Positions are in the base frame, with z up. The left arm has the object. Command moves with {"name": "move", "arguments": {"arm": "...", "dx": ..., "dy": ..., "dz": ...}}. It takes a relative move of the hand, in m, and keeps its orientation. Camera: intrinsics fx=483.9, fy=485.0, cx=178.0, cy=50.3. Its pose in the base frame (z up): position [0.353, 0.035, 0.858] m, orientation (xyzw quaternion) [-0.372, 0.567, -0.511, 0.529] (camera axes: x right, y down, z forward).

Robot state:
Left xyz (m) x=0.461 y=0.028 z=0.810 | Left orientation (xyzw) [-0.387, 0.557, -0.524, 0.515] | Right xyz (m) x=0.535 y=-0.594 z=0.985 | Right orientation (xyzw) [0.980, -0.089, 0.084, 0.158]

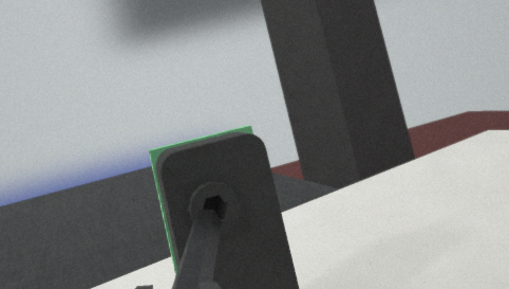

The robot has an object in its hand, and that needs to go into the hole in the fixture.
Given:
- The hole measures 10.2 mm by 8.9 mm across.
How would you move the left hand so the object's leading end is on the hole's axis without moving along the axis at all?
{"name": "move", "arguments": {"arm": "left", "dx": 0.000, "dy": -0.005, "dz": 0.001}}
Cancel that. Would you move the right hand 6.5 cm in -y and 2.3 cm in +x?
{"name": "move", "arguments": {"arm": "right", "dx": 0.023, "dy": -0.065, "dz": 0.000}}
